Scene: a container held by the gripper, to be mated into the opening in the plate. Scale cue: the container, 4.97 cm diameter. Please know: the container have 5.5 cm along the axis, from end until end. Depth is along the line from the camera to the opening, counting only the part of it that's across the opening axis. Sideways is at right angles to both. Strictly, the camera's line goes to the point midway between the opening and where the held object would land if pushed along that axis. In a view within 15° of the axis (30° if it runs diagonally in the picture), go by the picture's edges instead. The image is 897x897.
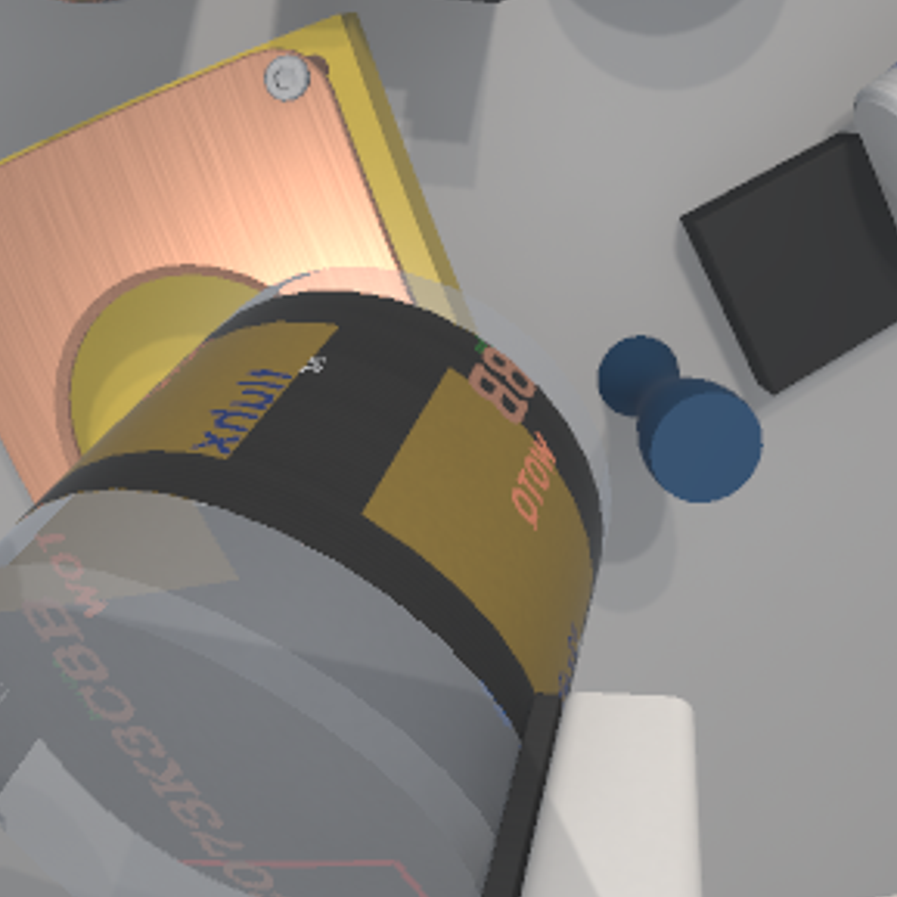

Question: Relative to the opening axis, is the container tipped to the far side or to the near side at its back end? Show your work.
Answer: Leading end at (398, 464)
50 mm back along its center line: (214, 795)
If it were straight, that would be at (341, 746)
The difference has a component of 112.3 px to the far side
At about 9.35 px/mm, that's 112.3 / 9.35 = 12.0 mm
Its back end leans asin(12.0 / 50) = 14° that way, so its leading end points to the near side
Final answer: Far side
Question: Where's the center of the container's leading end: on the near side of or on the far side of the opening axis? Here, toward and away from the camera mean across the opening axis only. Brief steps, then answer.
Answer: Leading end at (398, 464), opening at (205, 431)
Gap along the axis ≈ 46.2 mm
Pushed straight in, it lands at (427, 340)
Its miss has a component of 186.4 px to the near side
Scale that way ≈ 5.79 px/mm
Offset = 186.4 / 5.79 = 32.2 mm
Final answer: Near side
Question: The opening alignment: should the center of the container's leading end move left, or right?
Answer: Left
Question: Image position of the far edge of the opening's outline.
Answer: (155, 548)
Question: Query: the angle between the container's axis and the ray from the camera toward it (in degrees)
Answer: 38°
